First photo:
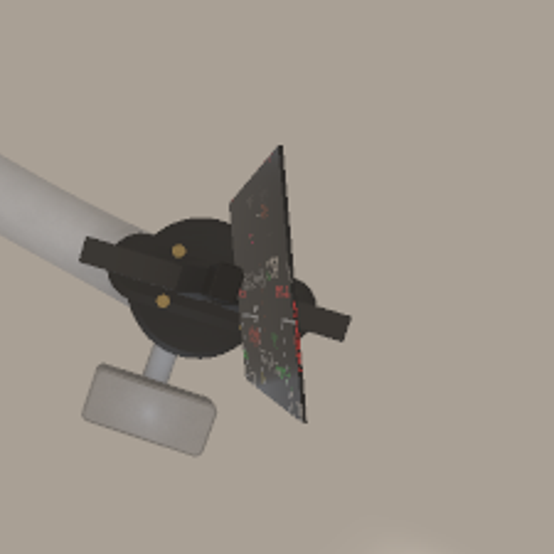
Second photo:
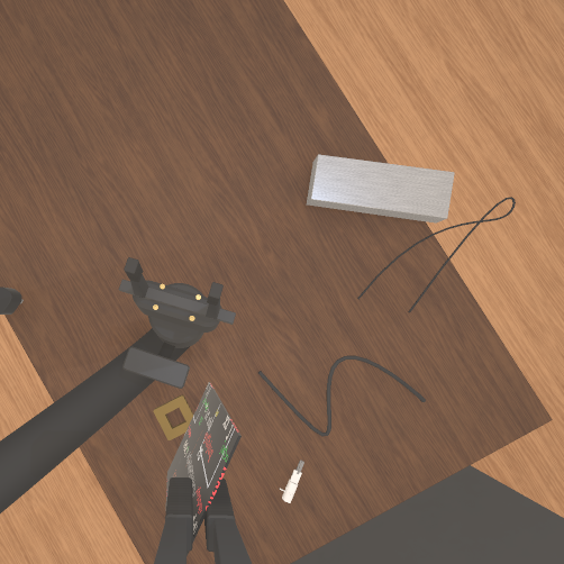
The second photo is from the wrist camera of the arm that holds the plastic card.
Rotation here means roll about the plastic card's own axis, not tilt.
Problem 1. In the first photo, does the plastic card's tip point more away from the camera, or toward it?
toward
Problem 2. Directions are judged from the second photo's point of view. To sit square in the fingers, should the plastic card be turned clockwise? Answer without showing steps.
no
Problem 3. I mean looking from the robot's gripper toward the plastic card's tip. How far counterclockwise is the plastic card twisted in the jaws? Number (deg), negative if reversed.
-24
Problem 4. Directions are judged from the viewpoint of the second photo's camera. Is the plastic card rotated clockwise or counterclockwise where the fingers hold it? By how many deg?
clockwise, 24 degrees
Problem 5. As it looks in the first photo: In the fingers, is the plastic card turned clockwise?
no
